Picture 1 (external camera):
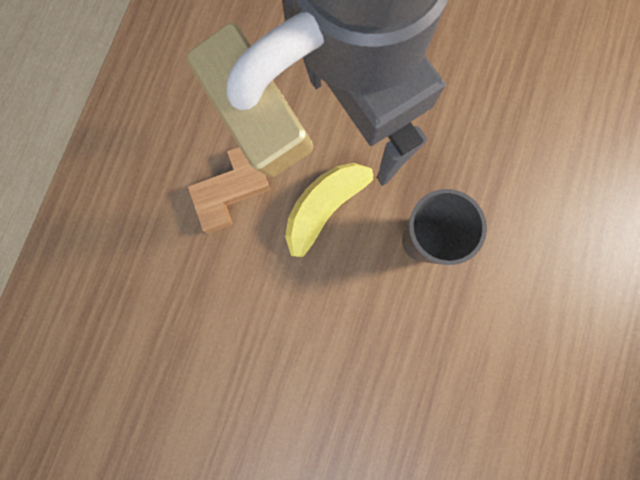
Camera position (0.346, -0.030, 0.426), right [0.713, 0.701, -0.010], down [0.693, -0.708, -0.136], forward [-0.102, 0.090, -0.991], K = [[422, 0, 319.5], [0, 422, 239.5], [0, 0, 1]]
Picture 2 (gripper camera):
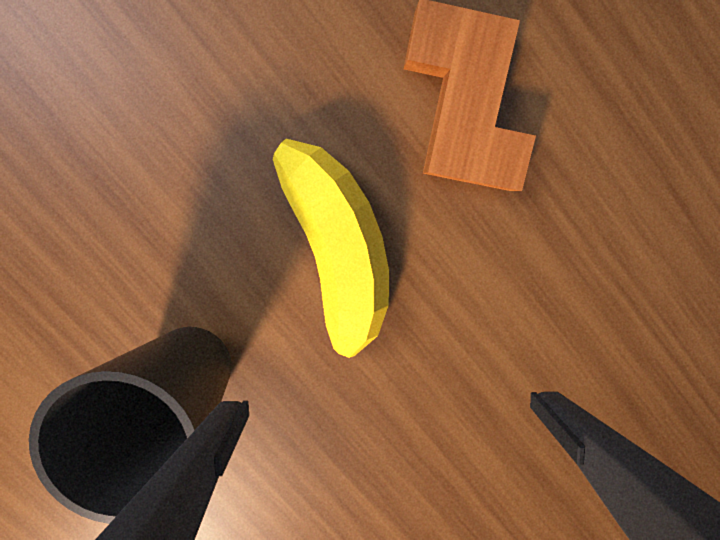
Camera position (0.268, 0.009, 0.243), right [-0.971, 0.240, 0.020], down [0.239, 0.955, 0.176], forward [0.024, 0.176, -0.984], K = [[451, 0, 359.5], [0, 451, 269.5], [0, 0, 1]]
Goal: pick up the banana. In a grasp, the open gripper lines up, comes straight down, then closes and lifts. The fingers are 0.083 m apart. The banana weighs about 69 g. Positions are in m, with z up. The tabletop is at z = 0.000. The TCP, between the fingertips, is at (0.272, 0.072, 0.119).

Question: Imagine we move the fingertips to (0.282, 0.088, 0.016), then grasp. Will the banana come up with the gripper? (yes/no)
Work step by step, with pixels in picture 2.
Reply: Open fingertips: (280, 345) and (438, 341)
Their height above the table: 0.016 m
Way in: clear.
The fingers overlap it by 0.006 m from their tips.
They meet a corner or a slope.
That's too steep for friction to hold.
Answer: no
